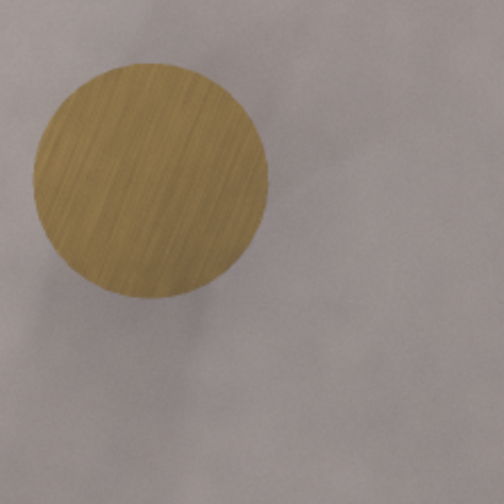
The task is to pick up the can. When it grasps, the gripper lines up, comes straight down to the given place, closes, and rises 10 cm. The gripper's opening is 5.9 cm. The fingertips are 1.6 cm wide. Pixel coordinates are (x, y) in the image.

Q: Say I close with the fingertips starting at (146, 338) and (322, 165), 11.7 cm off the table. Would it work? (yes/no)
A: no
